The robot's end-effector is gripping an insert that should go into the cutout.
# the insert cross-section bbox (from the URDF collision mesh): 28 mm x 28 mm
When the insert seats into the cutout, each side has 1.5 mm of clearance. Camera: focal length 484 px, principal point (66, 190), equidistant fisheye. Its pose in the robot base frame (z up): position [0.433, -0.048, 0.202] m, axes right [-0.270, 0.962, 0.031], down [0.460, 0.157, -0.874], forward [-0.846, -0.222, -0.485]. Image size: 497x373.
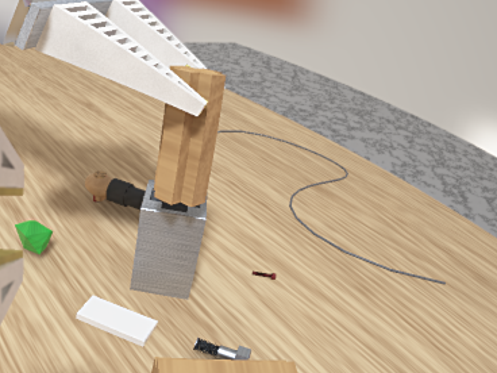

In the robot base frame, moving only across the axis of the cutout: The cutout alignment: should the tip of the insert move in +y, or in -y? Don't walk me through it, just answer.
-y
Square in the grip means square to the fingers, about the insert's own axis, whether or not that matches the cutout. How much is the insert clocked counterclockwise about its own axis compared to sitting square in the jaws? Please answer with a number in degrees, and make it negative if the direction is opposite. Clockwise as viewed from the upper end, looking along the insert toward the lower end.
-21
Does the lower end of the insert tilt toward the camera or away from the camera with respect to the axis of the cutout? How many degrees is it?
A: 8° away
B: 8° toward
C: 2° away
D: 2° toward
B
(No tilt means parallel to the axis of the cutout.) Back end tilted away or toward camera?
away
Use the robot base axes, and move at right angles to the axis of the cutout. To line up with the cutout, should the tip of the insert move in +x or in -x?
-x
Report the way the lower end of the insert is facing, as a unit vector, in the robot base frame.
[0.13, 0.00, -0.99]
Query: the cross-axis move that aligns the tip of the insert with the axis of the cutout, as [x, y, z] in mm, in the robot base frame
[-18.8, -1.5, 0.0]
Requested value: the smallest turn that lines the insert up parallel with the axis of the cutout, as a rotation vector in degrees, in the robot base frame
[0, 8, 0]
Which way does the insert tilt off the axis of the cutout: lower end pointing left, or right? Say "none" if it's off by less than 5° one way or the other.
none
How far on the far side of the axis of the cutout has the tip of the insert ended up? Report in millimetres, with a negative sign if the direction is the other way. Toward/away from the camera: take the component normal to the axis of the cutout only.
-19
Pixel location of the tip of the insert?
(179, 196)
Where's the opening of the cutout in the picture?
(175, 197)
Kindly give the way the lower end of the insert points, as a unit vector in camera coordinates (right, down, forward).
[-0.07, 0.93, 0.37]
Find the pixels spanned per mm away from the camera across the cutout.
0.8
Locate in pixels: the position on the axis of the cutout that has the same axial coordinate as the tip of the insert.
(178, 180)
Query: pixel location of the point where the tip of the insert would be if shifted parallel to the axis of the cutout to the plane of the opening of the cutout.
(176, 213)
